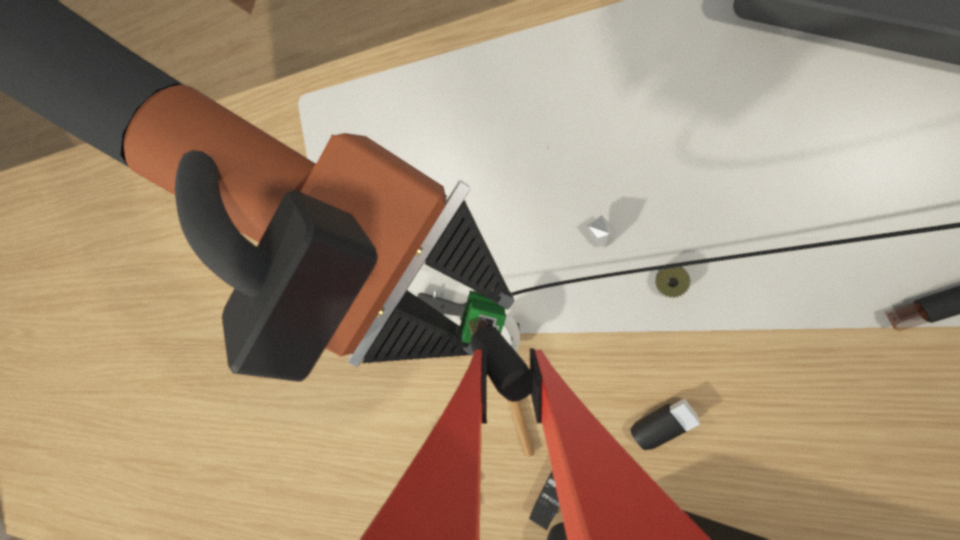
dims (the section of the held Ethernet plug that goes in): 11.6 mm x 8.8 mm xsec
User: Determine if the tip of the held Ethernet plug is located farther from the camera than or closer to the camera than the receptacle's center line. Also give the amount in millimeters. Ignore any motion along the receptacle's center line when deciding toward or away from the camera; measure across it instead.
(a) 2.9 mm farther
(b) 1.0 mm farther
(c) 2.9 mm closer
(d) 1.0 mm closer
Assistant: d
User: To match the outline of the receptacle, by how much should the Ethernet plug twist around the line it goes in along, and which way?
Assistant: Clockwise, 32.6°.
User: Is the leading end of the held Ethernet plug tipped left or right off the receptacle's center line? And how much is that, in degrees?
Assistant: left, 14.4°
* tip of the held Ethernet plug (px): (477, 329)
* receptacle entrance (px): (484, 329)
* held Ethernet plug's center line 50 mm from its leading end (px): (512, 378)
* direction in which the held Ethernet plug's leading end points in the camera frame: [-0.27, -0.25, 0.93]
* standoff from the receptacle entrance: 1.6 mm
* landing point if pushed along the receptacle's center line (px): (477, 328)
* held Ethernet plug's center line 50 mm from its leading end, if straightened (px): (479, 381)
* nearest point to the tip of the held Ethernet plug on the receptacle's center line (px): (484, 330)
